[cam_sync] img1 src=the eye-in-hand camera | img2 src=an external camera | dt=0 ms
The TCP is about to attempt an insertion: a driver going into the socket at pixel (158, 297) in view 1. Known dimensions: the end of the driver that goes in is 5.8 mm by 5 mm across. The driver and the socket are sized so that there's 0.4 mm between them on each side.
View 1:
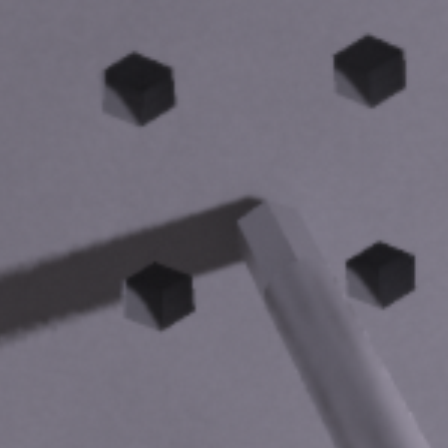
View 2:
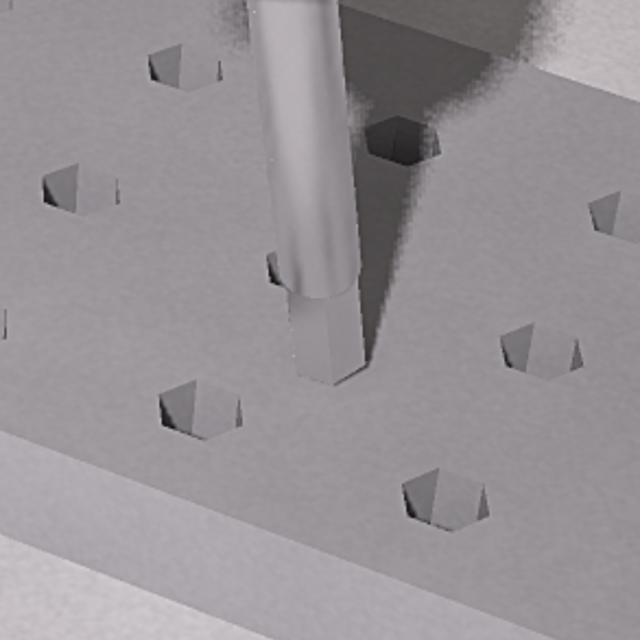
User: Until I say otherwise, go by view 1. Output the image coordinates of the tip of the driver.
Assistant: (266, 227)
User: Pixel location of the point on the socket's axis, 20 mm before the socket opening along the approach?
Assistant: (153, 431)
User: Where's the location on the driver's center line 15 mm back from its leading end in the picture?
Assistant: (318, 326)
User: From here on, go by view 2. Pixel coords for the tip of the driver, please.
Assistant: (329, 356)
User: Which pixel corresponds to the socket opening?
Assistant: (306, 268)
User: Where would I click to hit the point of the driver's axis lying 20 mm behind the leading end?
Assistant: (309, 170)
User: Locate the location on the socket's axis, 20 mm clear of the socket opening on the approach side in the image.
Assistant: (332, 50)
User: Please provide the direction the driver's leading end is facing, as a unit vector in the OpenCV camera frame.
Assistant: [0.10, 0.59, 0.80]
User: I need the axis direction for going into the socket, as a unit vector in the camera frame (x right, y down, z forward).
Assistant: [-0.06, 0.72, 0.69]
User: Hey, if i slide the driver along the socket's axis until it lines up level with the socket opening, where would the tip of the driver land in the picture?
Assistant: (328, 364)
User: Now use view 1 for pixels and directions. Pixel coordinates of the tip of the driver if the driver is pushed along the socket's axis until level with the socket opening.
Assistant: (266, 223)
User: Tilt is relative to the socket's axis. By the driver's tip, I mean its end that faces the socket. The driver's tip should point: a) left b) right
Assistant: b
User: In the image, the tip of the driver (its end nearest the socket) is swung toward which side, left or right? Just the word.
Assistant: left
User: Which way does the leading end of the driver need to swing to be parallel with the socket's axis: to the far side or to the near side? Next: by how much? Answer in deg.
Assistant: 4 degrees to the far side
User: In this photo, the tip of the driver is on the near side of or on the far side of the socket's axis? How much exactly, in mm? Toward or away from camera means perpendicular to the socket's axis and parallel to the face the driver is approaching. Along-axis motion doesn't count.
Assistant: 7 mm to the near side
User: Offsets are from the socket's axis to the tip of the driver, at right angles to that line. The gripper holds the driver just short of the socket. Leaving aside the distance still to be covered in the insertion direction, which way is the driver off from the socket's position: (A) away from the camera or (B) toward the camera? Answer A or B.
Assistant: B
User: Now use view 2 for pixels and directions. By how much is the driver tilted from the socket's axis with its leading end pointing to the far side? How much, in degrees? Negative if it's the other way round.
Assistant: 11
